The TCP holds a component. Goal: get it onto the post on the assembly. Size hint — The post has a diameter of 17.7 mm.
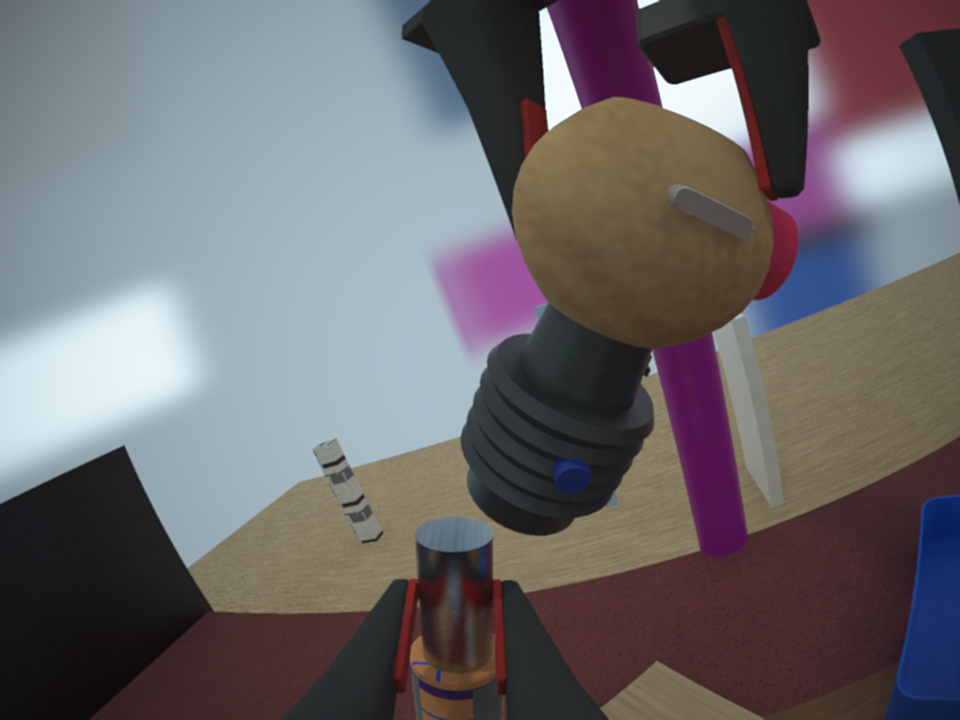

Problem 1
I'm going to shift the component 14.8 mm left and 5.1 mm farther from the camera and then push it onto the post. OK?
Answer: Not yet. Swing the component's tail end 17° left and 23° farther from the camera, pivoting on its leading end. Then make that move, and push it straight on.

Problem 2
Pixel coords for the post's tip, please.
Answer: (453, 533)

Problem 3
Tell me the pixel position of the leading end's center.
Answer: (523, 491)

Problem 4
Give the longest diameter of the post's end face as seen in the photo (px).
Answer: 79 px

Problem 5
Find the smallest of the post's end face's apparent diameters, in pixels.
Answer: 34 px

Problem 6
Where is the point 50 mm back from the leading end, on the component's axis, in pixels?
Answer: (626, 263)

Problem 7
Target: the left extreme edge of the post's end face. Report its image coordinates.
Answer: (414, 532)

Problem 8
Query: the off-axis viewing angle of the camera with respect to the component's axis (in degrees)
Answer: 50°

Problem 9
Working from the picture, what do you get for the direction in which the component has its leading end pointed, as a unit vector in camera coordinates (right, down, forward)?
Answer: [-0.29, 0.84, 0.45]

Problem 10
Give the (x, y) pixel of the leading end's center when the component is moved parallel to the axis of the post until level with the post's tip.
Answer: (521, 543)

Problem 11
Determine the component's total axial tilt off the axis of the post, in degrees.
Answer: 28°
